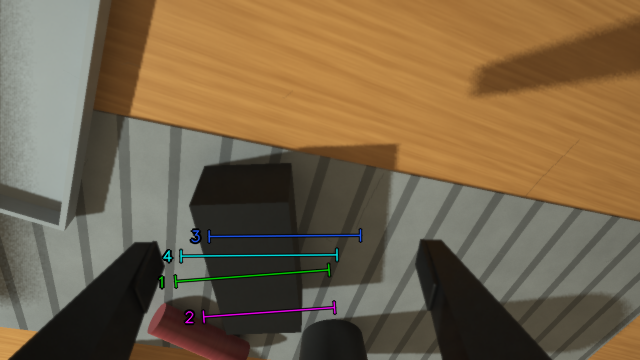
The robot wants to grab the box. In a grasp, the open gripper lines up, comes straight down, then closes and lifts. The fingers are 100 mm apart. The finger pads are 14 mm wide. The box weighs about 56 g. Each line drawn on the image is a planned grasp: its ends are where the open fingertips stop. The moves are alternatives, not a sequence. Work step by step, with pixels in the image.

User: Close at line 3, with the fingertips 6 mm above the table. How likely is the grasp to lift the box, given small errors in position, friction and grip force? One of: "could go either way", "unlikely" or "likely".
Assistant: Open fingertips: [209, 236] and [360, 235]
Way in: clear.
The fingers overlap it by 31 mm from their tips.
Width at the pads: 51 mm
Once gripped, the pads press on it head-on.
Weight: about 56 g
Center of mass: [256, 255], 6 mm horizontally from the middle of where it's gripped
The pads can hold that.
Answer: likely

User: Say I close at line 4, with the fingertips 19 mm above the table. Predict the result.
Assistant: Open fingertips: [181, 256] and [337, 254]
Way in: clear.
The fingers overlap it by 18 mm from their tips.
Width at the pads: 52 mm
Once gripped, the pads press on it head-on.
Weight: about 56 g
Center of mass: [256, 255], 1 mm horizontally from the middle of where it's gripped
The pads can hold that.
Answer: It's held firmly, and lifts cleanly.
